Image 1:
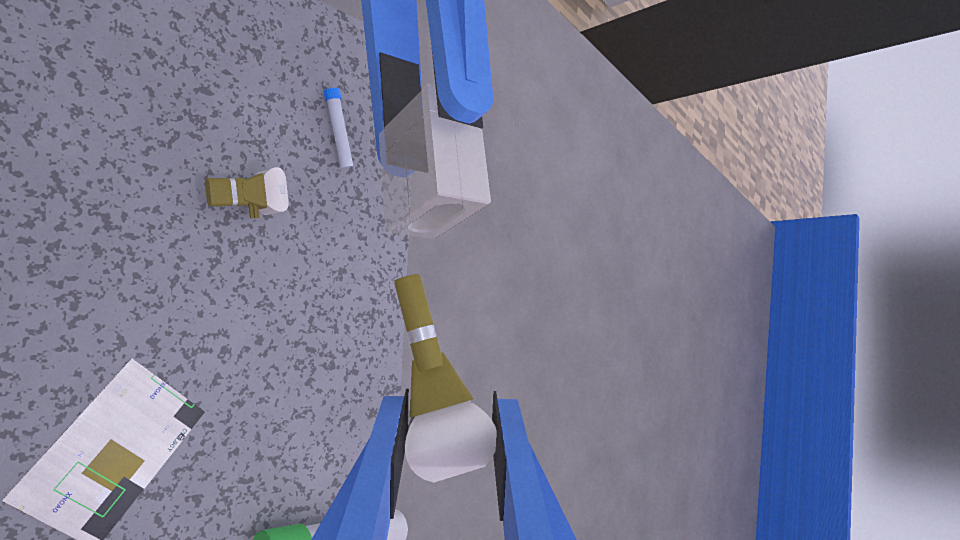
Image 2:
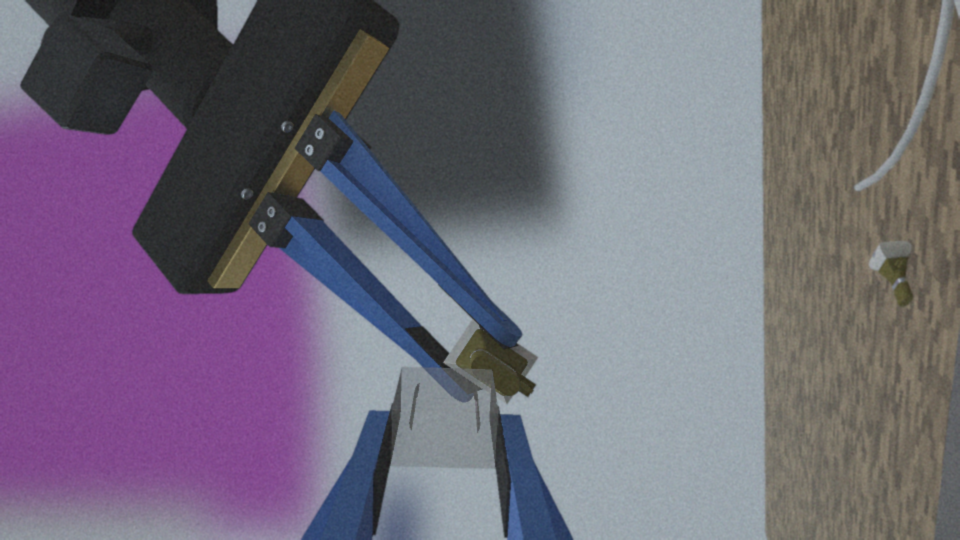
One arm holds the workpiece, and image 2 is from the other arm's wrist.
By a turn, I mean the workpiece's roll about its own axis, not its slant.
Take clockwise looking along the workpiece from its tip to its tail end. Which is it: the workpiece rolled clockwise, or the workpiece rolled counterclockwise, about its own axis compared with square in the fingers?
Counterclockwise
